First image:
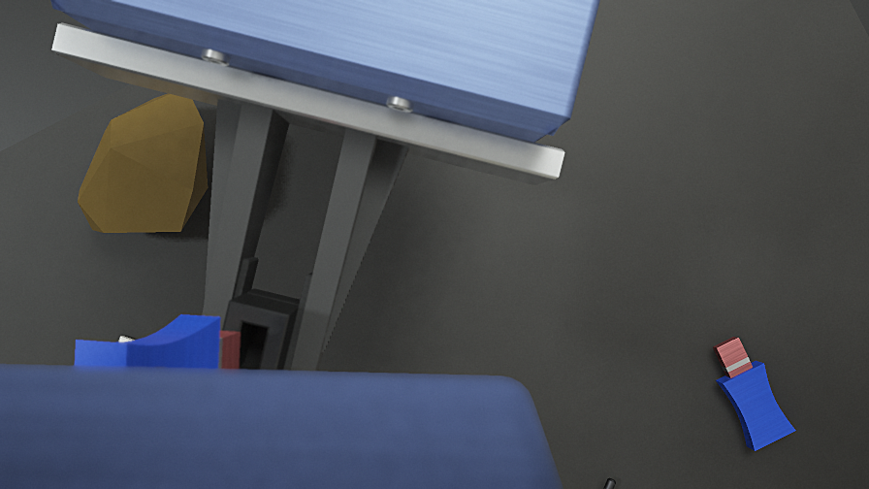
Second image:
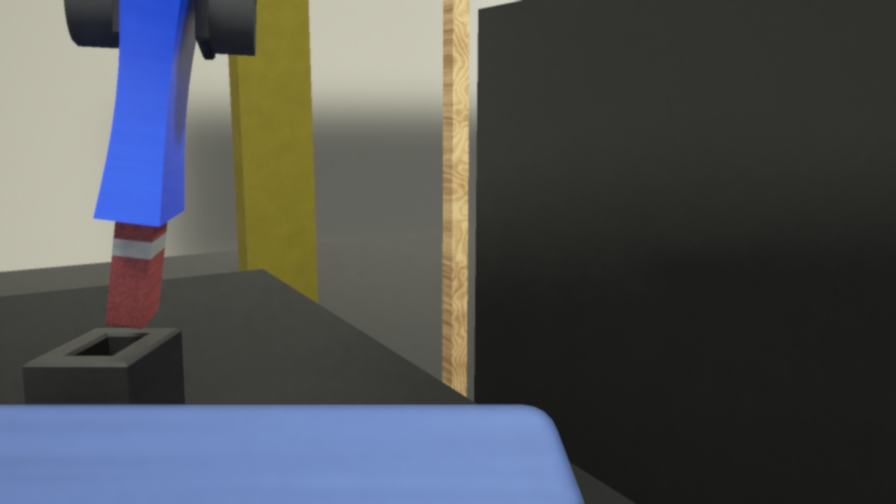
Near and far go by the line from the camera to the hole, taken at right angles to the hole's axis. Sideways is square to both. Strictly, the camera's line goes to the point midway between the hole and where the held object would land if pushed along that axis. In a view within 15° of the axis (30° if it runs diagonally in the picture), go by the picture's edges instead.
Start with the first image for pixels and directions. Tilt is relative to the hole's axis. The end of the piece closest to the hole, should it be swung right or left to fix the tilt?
It should be swung left.

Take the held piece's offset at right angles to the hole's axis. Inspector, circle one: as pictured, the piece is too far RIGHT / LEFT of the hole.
Left

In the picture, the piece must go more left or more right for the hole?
More right

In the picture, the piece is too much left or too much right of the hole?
Too much left

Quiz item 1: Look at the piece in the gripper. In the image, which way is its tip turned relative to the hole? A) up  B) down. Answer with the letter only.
B

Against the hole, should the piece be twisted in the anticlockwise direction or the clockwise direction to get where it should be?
clockwise

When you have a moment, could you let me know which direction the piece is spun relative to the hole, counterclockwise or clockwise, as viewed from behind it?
Counterclockwise

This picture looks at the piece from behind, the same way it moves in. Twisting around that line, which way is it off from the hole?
Counterclockwise.
